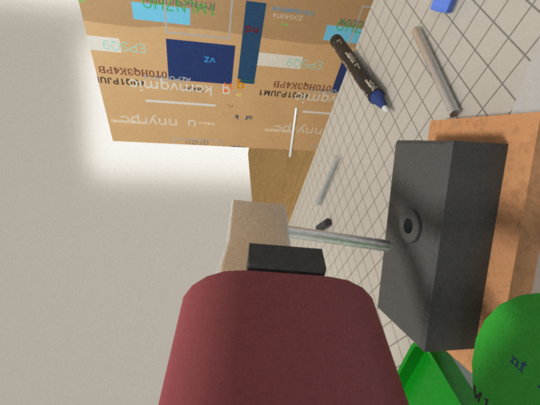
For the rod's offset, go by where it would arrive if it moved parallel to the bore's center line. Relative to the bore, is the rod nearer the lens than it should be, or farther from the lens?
Farther

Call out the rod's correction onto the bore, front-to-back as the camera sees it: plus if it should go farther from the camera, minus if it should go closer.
-5.1 mm

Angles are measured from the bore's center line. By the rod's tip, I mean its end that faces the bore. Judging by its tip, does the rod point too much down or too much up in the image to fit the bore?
down

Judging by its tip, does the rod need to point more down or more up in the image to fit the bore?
up

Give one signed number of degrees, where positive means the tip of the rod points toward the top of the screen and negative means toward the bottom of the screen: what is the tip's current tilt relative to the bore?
-8

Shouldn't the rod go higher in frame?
Yes
